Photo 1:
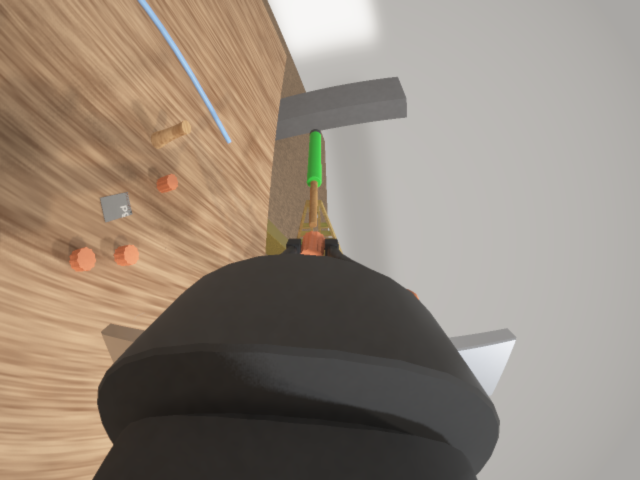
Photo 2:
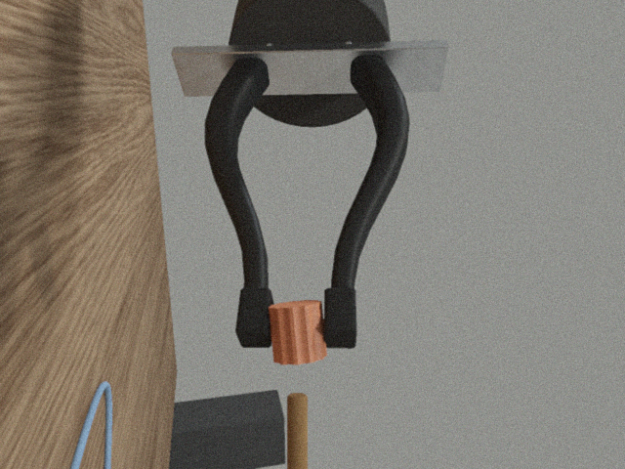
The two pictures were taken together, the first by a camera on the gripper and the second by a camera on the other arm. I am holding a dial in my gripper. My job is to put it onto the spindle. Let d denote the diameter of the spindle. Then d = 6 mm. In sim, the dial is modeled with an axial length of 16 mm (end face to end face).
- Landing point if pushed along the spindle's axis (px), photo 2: (300, 396)
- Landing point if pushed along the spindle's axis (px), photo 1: (314, 226)
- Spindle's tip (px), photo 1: (312, 225)
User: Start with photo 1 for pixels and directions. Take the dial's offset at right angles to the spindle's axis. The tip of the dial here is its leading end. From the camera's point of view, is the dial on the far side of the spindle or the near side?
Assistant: The far side
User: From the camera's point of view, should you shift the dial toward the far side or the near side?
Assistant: The near side
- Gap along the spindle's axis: 11.2 mm
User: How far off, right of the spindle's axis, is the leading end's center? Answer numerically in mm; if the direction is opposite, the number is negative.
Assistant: +1.1
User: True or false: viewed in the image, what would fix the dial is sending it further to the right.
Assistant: False
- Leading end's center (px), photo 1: (314, 238)
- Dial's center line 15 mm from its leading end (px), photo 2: (295, 306)
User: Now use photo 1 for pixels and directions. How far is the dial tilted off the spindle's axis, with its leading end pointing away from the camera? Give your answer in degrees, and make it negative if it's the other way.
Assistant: 0
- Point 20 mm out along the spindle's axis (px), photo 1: (312, 246)
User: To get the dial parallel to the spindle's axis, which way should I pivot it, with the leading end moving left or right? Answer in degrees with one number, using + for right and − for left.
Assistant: -5
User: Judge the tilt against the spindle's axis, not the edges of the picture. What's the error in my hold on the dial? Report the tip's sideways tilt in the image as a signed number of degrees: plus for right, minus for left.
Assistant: 5°
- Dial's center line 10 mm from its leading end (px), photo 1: (312, 249)
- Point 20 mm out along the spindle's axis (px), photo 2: (296, 326)
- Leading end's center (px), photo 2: (300, 358)
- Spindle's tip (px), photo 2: (297, 395)
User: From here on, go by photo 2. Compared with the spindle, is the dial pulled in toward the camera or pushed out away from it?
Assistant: Pulled in
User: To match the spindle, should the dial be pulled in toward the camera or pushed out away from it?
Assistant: Pushed out
